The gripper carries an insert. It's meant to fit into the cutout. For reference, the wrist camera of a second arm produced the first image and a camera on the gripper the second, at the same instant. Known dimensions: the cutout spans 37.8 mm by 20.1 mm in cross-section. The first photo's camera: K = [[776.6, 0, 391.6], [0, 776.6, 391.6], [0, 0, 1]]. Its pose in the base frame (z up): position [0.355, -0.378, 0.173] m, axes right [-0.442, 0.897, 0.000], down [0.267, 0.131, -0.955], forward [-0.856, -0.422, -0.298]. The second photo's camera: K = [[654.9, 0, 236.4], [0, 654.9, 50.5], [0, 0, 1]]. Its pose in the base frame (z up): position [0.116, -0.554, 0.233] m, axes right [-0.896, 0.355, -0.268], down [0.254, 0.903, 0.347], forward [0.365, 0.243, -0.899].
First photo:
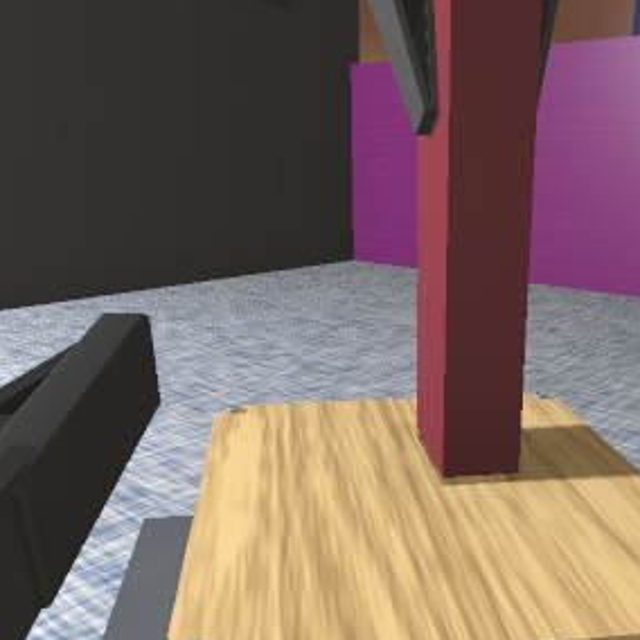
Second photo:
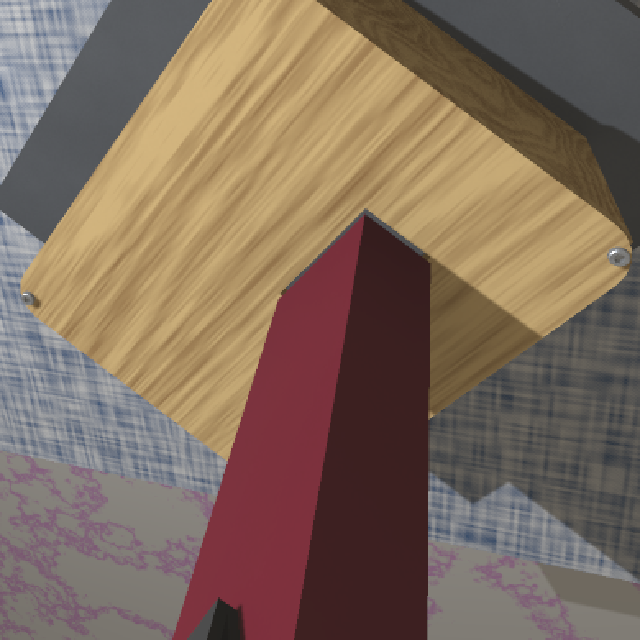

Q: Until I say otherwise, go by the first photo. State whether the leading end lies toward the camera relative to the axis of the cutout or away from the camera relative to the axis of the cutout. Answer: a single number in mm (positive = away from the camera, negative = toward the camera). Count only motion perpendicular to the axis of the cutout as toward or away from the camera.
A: 0.0
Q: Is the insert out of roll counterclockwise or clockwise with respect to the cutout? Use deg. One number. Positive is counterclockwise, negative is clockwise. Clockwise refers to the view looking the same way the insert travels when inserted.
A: 0
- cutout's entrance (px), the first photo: [463, 455]
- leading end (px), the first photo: [463, 448]
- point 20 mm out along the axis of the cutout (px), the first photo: [465, 387]
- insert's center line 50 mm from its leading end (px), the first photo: [468, 267]
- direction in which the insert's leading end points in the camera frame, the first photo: [0.00, 0.95, 0.30]
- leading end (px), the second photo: [350, 282]
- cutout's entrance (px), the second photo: [351, 276]
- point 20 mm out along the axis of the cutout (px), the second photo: [341, 332]
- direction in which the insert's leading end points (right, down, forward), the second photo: [0.27, -0.35, 0.90]
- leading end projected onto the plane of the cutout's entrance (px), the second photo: [351, 276]
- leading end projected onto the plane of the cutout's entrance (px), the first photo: [463, 455]
